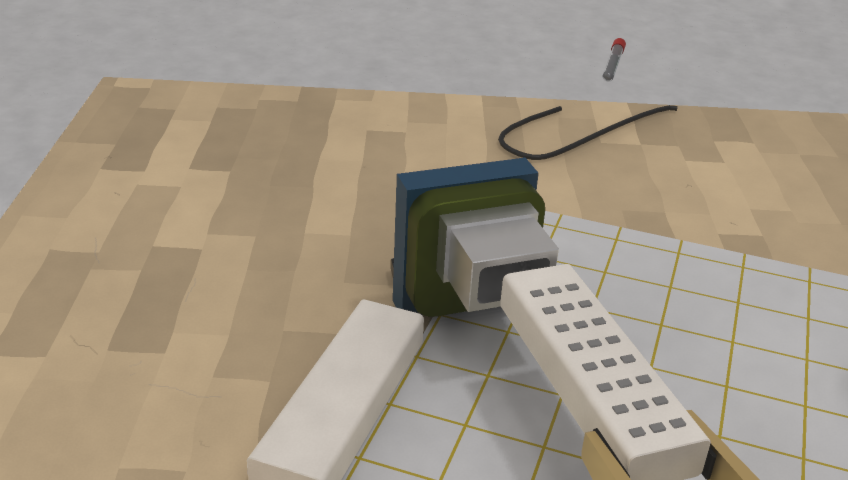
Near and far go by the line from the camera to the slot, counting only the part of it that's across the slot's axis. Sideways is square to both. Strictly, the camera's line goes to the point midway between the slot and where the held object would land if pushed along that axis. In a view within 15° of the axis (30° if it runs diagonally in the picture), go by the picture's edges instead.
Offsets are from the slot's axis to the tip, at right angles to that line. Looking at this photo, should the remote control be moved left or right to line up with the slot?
It should be moved left.
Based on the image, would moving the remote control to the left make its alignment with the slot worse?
No
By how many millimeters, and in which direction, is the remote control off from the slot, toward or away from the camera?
5.8 mm away from the camera
